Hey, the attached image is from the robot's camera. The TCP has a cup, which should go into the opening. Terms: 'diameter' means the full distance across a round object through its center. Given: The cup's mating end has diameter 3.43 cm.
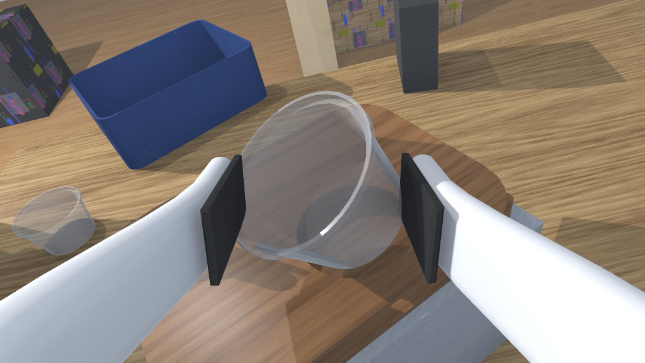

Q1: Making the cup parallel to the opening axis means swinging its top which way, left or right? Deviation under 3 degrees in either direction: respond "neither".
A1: Right
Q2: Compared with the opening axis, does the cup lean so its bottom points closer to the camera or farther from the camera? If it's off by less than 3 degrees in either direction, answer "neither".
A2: Farther
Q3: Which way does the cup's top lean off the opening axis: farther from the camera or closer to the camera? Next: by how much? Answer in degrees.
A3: Closer, 11 degrees
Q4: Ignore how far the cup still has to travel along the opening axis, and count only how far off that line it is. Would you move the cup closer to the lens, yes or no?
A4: No
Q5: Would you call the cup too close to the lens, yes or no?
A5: Yes
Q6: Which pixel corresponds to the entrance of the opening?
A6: (354, 226)
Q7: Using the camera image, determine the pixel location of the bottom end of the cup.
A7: (352, 211)
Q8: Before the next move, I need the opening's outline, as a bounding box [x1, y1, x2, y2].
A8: [296, 185, 414, 278]
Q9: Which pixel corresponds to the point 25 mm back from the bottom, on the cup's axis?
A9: (299, 174)
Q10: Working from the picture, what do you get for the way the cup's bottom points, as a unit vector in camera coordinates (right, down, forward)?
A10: [0.58, 0.43, 0.69]
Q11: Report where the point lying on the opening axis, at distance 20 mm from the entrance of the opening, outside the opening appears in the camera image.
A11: (345, 182)
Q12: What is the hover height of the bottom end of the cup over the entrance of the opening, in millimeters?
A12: 11.6 mm
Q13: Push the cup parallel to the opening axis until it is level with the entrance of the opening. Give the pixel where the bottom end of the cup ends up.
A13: (357, 236)
